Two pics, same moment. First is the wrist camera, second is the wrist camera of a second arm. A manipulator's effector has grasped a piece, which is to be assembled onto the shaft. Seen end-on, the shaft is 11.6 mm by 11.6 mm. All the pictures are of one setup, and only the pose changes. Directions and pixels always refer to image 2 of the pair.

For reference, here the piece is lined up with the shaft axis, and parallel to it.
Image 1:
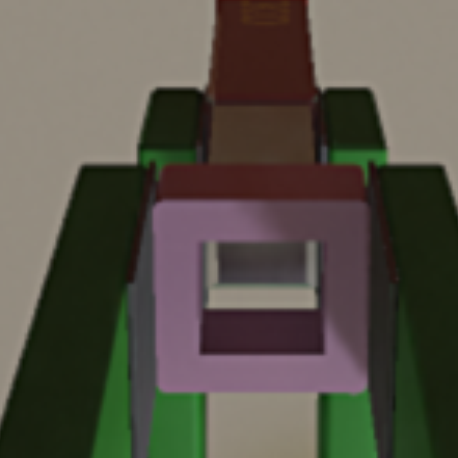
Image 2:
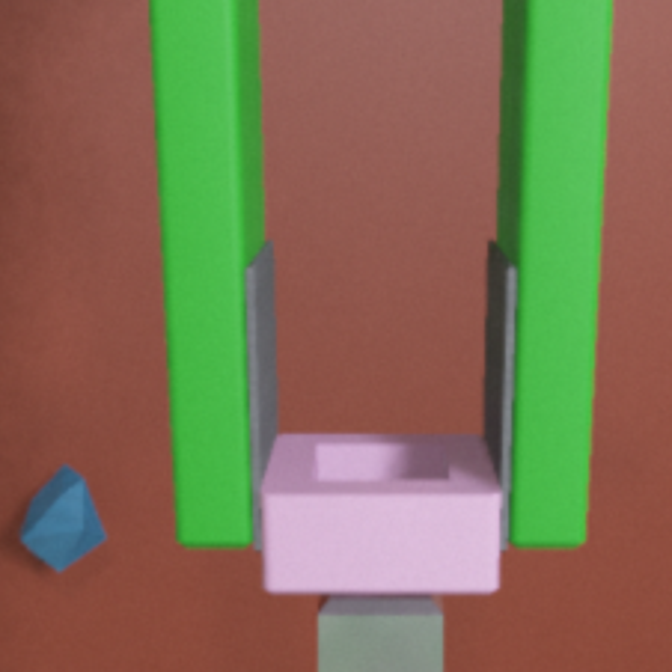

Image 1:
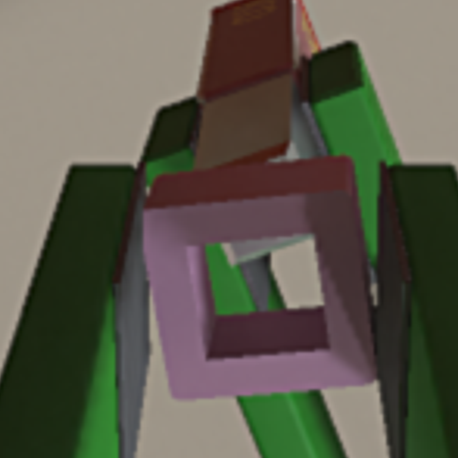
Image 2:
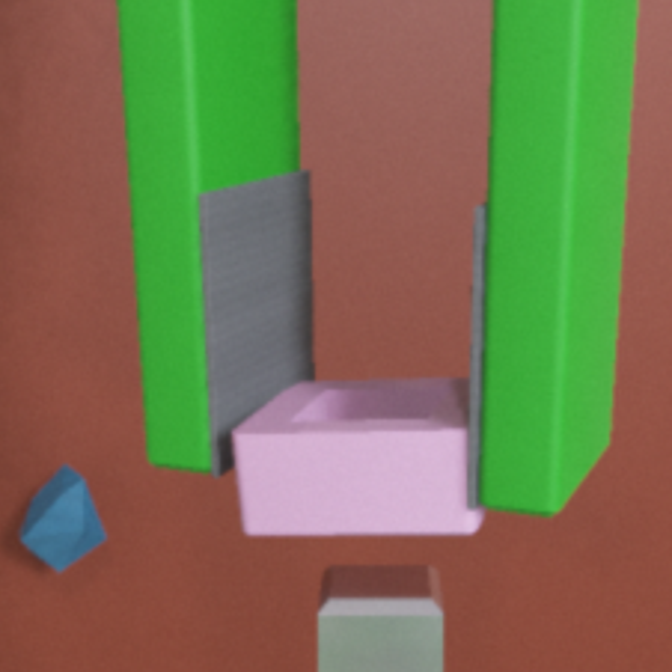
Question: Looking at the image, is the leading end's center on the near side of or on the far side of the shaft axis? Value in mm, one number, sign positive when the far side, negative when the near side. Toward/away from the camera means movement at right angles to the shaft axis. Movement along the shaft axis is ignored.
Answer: -1.8
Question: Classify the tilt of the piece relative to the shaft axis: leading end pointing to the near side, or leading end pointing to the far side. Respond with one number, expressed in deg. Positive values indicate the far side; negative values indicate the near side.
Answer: 0
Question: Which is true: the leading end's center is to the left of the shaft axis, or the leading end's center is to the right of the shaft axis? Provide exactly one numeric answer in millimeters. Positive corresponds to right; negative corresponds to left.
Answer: 0.1
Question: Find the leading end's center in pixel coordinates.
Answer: (381, 499)
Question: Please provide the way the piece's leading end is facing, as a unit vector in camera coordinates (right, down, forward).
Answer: [0.08, 0.95, 0.31]
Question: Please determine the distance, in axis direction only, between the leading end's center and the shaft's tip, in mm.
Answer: 8.7

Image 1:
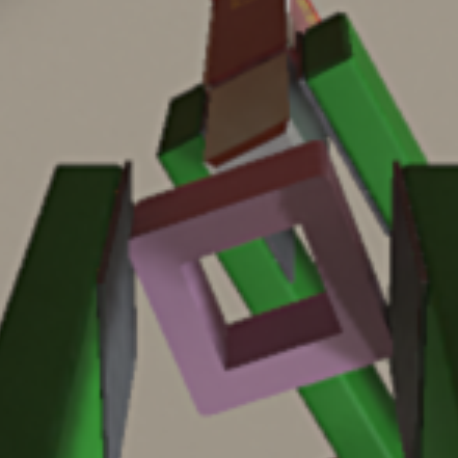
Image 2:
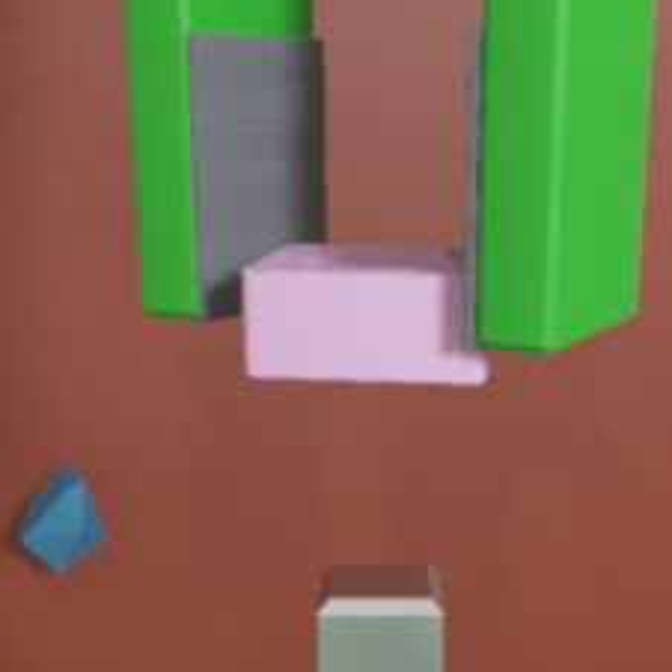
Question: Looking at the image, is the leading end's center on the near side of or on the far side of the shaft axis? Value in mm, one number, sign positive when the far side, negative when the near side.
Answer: 1.8
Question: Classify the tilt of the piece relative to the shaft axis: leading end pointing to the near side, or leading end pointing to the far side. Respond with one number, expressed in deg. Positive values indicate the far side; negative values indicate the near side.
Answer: 0
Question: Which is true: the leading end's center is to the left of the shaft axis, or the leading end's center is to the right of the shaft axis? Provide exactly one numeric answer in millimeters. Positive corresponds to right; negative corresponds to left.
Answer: -0.1
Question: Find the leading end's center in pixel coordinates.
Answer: (379, 358)
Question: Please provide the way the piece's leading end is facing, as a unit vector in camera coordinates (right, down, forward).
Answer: [0.00, 0.95, 0.32]
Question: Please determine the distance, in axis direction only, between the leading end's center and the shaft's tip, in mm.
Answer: 21.1

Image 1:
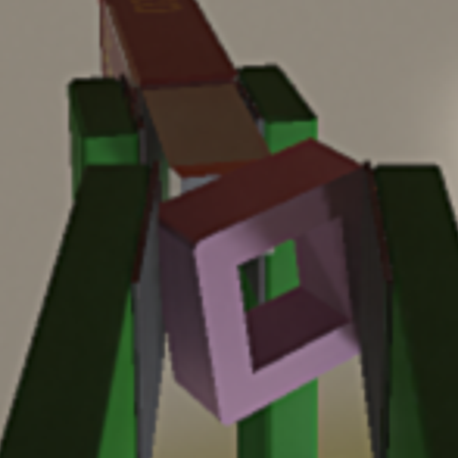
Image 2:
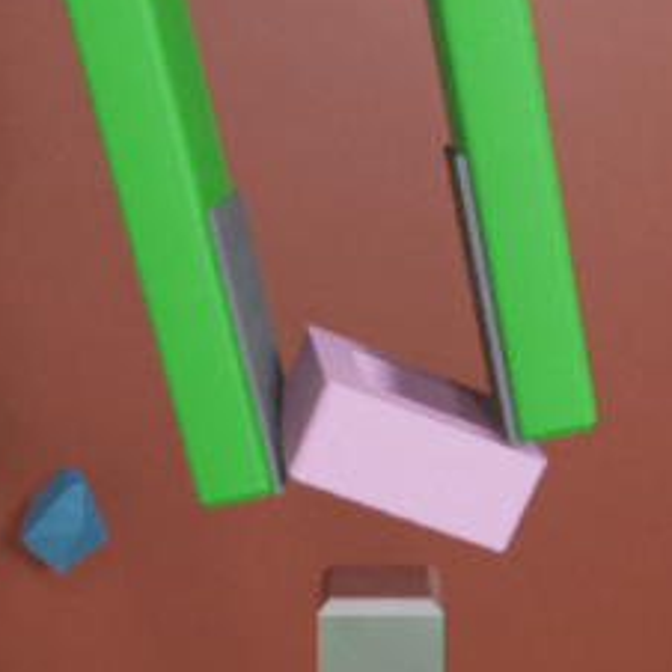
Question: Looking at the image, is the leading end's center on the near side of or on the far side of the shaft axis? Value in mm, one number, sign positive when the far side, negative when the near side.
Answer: 0.0
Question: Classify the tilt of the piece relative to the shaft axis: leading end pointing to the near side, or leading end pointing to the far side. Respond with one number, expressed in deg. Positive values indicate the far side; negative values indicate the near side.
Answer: 0
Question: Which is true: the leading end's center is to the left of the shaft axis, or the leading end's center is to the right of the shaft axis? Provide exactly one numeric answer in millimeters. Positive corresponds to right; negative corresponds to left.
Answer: 0.2
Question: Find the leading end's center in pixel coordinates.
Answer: (382, 478)
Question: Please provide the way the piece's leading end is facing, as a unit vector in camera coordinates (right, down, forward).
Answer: [-0.39, 0.87, 0.29]
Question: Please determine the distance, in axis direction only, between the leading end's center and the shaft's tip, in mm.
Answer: 10.2

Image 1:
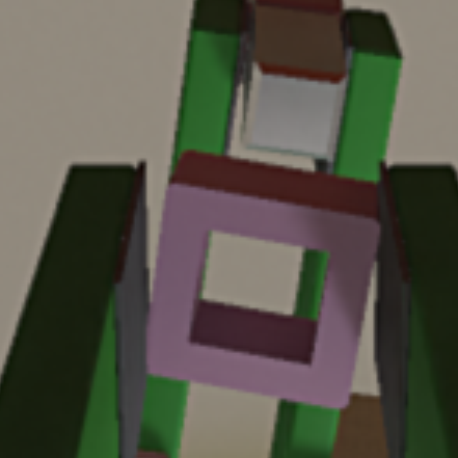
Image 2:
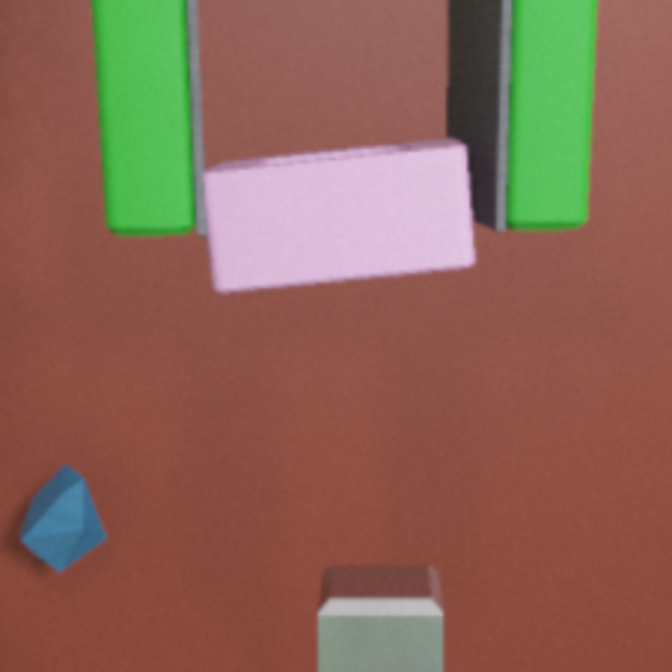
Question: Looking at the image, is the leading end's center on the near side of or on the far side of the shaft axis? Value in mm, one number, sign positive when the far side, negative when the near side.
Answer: -3.9
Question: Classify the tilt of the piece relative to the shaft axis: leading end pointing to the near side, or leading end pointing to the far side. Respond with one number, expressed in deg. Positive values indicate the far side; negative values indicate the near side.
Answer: 0
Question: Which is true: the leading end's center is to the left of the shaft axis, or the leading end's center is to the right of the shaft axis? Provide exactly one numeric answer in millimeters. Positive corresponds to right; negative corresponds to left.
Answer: -2.9
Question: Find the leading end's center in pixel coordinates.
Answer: (346, 264)
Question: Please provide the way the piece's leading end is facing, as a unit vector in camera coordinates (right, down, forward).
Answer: [0.10, 0.95, 0.31]
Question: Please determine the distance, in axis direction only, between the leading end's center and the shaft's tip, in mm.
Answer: 30.3

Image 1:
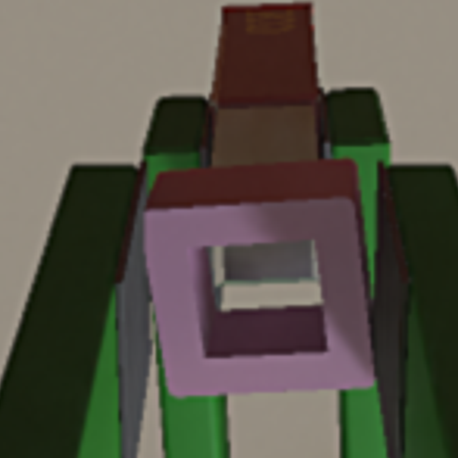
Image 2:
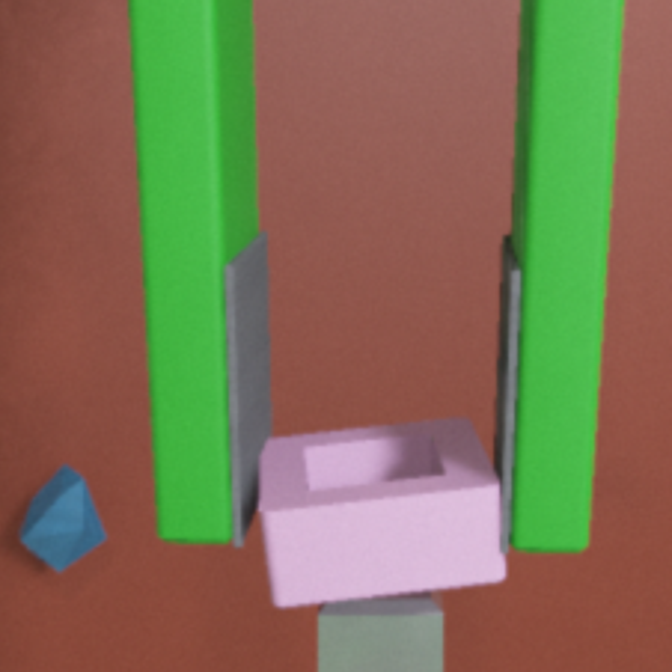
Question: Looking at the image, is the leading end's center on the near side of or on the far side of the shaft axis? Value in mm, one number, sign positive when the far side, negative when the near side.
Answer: -0.3
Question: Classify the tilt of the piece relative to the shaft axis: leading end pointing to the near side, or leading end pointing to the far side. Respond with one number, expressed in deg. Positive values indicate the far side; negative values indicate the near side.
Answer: 3
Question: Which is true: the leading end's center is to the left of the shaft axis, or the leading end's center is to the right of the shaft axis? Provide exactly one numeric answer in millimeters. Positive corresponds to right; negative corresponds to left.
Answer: 0.1
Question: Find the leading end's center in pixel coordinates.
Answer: (381, 551)
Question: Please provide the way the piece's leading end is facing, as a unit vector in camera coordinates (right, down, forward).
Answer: [0.10, 0.92, 0.37]
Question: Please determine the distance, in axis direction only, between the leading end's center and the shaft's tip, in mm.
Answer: 3.1
